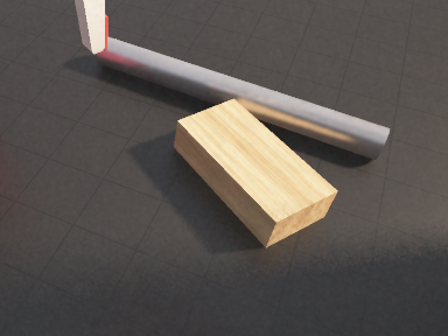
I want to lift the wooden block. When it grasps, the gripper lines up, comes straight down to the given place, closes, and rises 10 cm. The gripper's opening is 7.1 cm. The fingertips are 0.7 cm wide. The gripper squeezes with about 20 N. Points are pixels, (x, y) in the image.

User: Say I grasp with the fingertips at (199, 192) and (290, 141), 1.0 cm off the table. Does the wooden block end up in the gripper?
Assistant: Yes.
